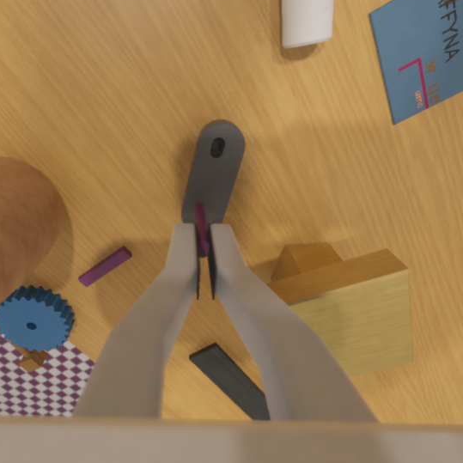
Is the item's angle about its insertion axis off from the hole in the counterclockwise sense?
Yes.

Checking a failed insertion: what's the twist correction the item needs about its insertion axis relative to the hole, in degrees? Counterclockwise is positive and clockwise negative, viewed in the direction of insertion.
-11°

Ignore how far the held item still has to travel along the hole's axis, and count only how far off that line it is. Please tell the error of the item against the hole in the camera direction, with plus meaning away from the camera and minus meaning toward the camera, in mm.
+27 mm

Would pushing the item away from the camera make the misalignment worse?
Yes

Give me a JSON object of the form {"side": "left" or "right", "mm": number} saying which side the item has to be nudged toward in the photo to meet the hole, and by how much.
{"side": "right", "mm": 13}

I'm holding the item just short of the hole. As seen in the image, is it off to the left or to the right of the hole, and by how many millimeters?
To the left, 13 mm
